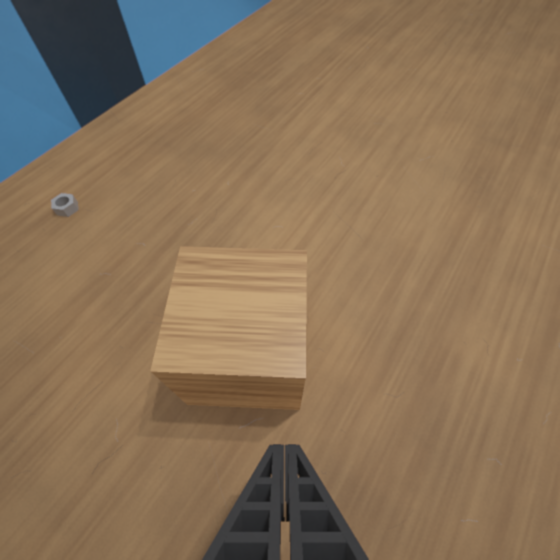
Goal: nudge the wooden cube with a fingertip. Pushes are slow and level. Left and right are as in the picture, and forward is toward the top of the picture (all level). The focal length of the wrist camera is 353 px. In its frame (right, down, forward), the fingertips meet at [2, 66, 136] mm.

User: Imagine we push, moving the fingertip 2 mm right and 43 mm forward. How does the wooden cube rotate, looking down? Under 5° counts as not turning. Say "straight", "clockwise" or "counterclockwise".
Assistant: counterclockwise

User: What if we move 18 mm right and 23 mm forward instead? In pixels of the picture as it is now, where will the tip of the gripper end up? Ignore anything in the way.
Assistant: [326, 391]

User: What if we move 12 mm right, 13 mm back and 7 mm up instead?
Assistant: [320, 491]

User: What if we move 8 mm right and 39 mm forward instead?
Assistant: [302, 355]

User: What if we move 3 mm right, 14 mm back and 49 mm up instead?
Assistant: [296, 494]
